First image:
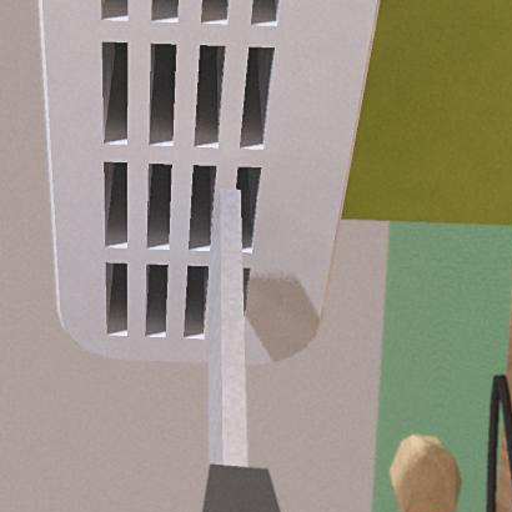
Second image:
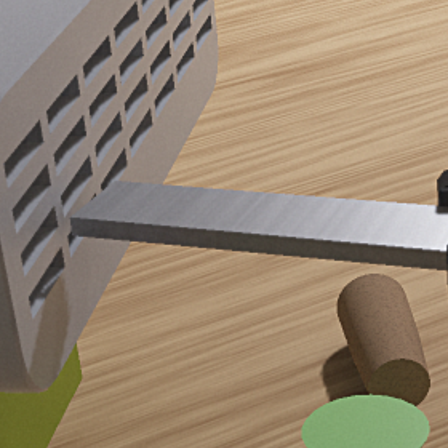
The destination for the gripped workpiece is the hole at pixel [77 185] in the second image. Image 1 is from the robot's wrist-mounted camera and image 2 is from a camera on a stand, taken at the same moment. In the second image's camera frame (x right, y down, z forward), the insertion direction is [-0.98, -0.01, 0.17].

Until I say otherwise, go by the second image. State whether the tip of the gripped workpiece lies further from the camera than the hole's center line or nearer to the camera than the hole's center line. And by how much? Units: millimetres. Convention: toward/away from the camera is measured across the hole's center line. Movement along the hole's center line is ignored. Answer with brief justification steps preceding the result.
The second image: tip at [93, 207], hole at [77, 185]
The first image: tip at [223, 224], hole at [202, 209]
Let g be the gap along the axis, d the offset away from the second image's camera, and s the offset downward in the second image
s ≈ 3.9 mm
In the second image it looks 2.6 mm out along the axis: 0.95 g + 0.31 d = 2.6
In the first image it looks 2.5 mm out along the axis: 0.59 g - 0.72 d + 0.37 s = 2.5
Solving: g = 2.5 mm, d = 0.6 mm
=> 0.6 mm further
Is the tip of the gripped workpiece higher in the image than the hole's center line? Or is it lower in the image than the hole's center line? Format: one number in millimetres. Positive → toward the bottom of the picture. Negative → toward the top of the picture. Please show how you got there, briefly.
Tip at [93, 207], hole at [77, 185]
Gap along the axis ≈ 2.6 mm
Pushed straight in, it lands at [78, 207]
Its miss has a component of 22.6 px toward the bottom of the picture
Scale that way ≈ 5.86 px/mm
Offset = 22.6 / 5.86 = 3.9 mm
=> 3.9
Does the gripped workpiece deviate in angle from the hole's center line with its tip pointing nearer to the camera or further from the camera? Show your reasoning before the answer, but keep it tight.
If it were straight, the gripped workpiece would be seen about 73° from end-on
It's seen about 63° from end-on
Its back end leans 73 - 63 = 10° nearer to the camera, so its tip points further from the camera
=> Further
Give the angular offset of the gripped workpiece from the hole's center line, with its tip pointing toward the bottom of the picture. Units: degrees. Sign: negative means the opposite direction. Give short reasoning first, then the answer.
Tip at [93, 207]
50 mm back along its center line: [374, 231]
If it were straight, that would be at [384, 204]
The difference has a component of 25.6 px toward the bottom of the picture
At about 6.17 px/mm, that's 25.6 / 6.17 = 4.1 mm
Its back end leans asin(4.1 / 50) = 5° that way, so its tip points toward the top of the picture
=> -5
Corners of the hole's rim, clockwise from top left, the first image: [193, 164], [216, 165], [210, 251], [188, 250]
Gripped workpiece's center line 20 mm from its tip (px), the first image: [224, 317]
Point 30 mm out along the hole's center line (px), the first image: [201, 327]
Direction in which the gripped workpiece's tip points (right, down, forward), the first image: [0.03, -0.82, 0.57]
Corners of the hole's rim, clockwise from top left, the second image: [89, 154], [92, 174], [64, 217], [60, 196]
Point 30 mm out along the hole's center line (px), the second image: [249, 183]
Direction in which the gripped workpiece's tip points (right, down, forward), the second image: [-0.94, -0.10, 0.32]
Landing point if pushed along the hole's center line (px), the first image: [223, 215]
